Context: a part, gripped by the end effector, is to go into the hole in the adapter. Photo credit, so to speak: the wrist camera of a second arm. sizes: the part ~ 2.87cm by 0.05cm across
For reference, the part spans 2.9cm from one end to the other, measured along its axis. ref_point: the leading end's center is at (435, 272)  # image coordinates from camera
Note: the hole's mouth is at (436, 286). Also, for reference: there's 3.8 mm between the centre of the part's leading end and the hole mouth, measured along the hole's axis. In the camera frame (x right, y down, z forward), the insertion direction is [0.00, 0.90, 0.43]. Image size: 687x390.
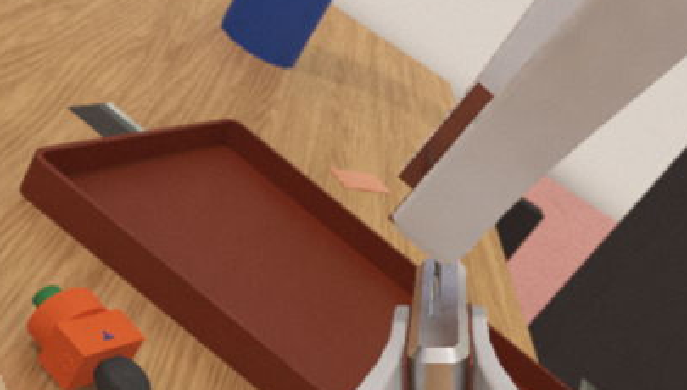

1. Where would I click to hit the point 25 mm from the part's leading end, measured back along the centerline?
(431, 169)
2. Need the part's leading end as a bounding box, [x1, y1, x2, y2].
[433, 254, 438, 293]
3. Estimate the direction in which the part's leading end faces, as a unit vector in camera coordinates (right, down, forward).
[0.03, 0.94, 0.34]
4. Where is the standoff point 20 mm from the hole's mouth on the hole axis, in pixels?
(435, 208)
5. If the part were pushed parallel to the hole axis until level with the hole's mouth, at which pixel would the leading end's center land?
(435, 286)
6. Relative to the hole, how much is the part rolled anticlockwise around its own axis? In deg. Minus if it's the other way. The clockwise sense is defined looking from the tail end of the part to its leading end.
3.1
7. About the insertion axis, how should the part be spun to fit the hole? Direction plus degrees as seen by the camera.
CW 3.1°
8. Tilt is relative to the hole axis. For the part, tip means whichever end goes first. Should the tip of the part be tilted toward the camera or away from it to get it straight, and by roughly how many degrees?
Away from the camera, 5.4°
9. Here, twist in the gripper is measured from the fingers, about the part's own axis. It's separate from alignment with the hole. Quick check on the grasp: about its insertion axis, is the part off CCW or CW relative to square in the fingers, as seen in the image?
CCW
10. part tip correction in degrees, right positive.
-1.8
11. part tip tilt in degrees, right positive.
1.8
